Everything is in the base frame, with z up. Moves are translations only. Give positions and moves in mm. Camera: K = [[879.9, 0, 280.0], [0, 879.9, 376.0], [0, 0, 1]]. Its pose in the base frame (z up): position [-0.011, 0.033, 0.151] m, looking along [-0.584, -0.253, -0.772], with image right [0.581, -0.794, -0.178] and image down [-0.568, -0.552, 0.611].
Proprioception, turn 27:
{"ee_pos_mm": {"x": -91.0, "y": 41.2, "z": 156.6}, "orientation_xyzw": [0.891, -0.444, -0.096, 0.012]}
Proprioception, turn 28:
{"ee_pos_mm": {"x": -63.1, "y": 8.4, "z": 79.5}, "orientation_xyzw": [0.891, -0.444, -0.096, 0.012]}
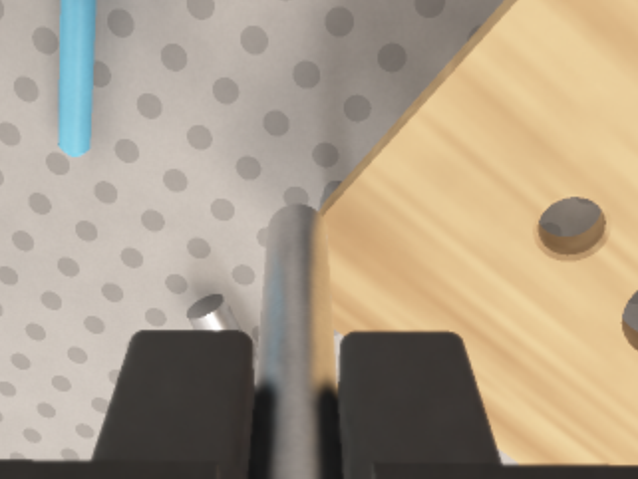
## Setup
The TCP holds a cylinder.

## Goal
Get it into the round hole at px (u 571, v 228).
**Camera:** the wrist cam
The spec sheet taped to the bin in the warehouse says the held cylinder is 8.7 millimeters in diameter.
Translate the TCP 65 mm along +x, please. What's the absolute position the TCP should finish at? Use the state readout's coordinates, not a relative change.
{"x": 1.9, "y": 8.4, "z": 79.5}
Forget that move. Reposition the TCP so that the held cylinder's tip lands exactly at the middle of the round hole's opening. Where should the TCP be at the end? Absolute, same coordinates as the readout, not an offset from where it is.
{"x": -39.9, "y": -23.4, "z": 71.3}
